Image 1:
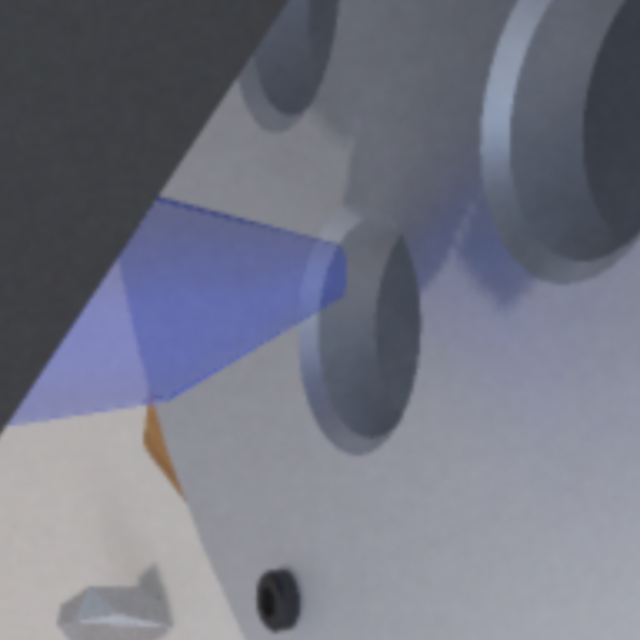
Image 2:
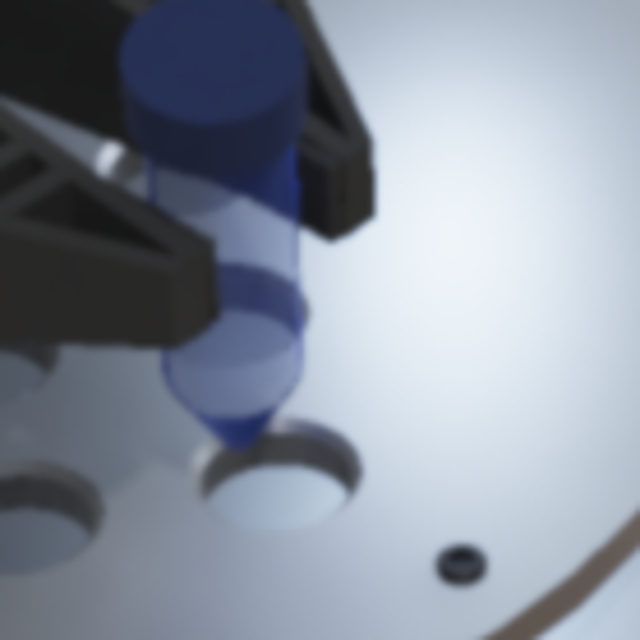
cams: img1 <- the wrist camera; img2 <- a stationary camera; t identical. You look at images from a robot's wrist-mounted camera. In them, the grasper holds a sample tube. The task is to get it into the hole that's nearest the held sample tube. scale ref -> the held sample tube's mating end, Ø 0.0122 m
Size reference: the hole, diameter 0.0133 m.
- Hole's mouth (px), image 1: (354, 332)
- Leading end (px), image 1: (339, 271)
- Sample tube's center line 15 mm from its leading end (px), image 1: (92, 310)
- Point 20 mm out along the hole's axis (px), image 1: (48, 367)
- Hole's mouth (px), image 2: (275, 472)
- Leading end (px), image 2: (238, 437)
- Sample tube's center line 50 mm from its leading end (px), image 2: (213, 72)
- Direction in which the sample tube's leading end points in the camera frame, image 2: [-0.16, 0.64, 0.75]
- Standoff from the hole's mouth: 2.0 mm
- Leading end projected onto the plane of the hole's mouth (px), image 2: (239, 453)
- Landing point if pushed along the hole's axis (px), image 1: (370, 267)

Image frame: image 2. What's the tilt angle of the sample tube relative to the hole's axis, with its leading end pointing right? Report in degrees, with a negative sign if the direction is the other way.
0

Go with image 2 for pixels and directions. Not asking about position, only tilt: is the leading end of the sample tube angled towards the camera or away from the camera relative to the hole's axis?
Away

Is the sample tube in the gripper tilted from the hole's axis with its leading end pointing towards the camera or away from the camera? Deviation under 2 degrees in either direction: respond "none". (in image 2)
Away

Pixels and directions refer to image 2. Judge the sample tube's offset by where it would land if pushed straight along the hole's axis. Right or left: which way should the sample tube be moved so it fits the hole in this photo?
right

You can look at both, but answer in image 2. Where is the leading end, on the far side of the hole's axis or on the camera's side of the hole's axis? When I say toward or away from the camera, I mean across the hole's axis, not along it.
Far side

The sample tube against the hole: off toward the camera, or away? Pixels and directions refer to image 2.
away
